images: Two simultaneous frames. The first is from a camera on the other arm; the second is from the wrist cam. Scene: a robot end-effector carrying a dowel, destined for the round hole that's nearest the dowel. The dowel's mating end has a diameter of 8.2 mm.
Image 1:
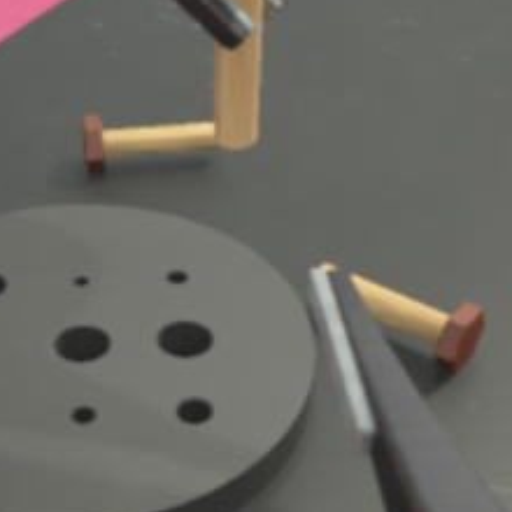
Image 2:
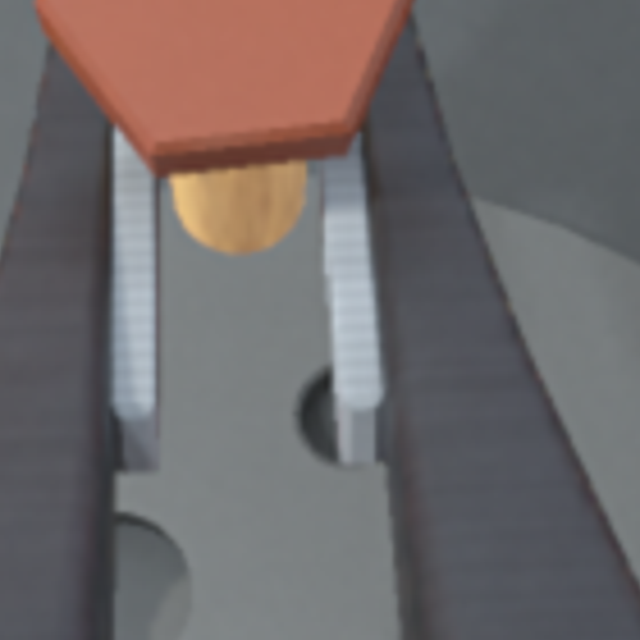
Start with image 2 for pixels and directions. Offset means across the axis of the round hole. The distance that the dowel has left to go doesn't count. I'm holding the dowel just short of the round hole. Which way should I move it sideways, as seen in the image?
Right.
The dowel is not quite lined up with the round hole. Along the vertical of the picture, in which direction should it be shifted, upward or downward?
Downward
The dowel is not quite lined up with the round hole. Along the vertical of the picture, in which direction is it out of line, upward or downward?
Upward
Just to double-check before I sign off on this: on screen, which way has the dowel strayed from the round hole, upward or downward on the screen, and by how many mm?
Upward, 4 mm
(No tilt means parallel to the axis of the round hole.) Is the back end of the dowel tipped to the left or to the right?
right
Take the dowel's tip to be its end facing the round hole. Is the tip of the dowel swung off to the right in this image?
No.
